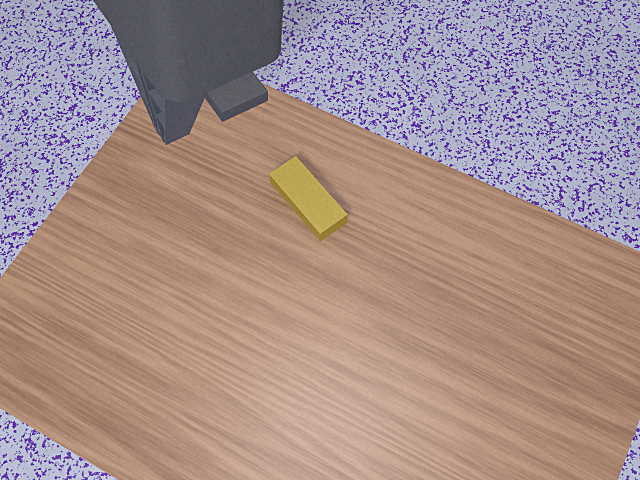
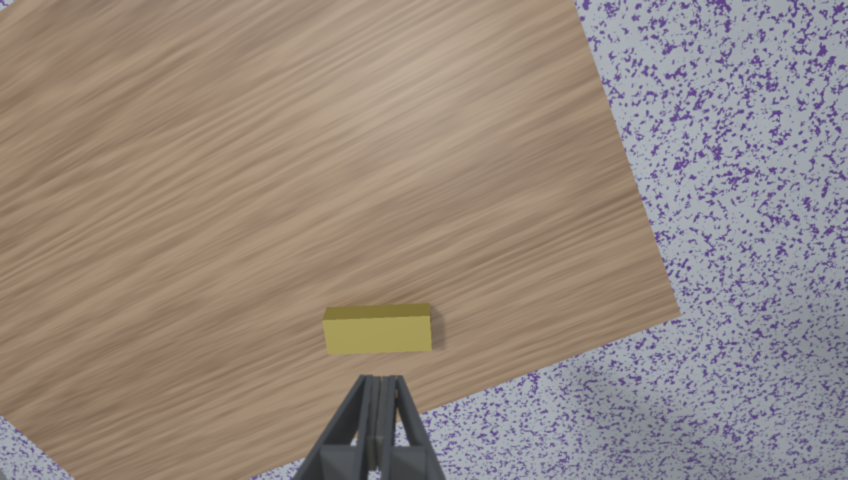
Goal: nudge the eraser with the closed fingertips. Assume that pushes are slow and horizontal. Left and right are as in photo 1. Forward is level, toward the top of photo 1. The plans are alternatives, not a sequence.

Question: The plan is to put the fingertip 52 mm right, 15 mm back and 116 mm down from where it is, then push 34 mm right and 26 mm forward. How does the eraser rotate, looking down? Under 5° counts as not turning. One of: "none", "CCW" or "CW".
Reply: CCW

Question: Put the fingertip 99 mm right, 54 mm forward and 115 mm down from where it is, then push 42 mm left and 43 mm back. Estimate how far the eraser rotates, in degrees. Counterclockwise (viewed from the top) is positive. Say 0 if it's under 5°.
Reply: -42

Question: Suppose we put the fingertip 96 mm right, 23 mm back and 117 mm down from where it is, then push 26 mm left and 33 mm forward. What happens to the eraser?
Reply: It slides along with almost no turn.

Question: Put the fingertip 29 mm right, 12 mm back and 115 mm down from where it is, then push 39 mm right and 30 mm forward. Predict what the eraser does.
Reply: It slides, and turns counterclockwise by about 30° (seen from above).

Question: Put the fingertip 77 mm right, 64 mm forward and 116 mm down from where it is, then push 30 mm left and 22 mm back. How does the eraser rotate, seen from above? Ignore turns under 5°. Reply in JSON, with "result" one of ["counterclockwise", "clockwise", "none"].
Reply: {"result": "counterclockwise"}

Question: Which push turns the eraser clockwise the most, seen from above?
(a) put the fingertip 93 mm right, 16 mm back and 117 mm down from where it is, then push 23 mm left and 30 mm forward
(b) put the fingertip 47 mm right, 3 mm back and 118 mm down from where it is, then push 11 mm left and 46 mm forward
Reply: (b)

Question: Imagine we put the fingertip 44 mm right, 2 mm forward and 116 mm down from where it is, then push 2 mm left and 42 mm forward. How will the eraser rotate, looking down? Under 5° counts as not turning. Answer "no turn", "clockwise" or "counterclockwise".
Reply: clockwise

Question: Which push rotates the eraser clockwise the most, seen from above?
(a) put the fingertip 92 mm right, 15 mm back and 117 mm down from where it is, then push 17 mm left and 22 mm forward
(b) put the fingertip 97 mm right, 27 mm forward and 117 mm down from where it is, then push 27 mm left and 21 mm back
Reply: (b)
